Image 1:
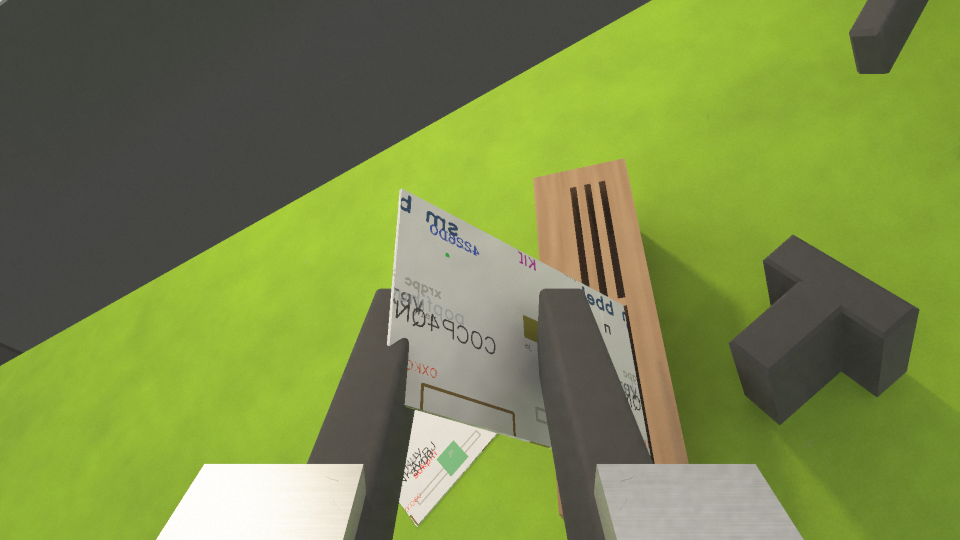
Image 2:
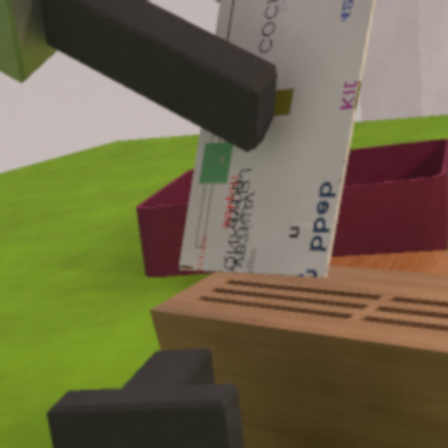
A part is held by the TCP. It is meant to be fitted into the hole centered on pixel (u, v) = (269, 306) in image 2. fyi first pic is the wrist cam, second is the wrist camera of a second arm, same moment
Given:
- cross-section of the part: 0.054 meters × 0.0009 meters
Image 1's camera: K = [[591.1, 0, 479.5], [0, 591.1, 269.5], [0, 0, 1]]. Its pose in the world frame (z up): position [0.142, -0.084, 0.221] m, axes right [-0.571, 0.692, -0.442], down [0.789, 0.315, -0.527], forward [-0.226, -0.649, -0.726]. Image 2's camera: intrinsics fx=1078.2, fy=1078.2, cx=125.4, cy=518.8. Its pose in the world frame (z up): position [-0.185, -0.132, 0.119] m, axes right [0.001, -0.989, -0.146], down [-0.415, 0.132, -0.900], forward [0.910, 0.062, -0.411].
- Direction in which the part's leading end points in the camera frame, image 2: [-0.15, 0.98, 0.15]
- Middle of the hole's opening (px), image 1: (635, 380)
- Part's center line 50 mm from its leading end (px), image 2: (279, 77)
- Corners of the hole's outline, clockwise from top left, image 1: (619, 306), (626, 305), (655, 470), (646, 471)
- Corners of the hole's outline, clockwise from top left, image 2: (194, 299), (201, 296), (355, 314), (348, 319)
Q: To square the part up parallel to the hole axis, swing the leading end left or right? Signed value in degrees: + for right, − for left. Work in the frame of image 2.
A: 21.9
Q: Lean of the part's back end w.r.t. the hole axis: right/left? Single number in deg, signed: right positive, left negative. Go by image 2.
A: 21.9
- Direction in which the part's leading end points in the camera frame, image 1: [0.76, 0.36, 0.54]
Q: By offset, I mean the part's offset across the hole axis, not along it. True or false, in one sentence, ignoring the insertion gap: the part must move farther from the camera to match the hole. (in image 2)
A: False, it must not move farther from the camera.
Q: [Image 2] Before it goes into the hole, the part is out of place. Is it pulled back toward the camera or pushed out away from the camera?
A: Pushed out
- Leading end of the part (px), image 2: (247, 273)
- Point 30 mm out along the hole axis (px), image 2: (245, 196)
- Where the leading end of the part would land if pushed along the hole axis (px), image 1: (639, 396)
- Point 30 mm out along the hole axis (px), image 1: (625, 335)
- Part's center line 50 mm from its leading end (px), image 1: (513, 332)
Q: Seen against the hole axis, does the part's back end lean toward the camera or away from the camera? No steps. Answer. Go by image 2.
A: Away
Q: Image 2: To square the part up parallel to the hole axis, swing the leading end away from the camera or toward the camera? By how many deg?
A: Away, 24.1°
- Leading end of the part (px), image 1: (636, 384)
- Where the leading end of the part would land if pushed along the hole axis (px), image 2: (254, 305)
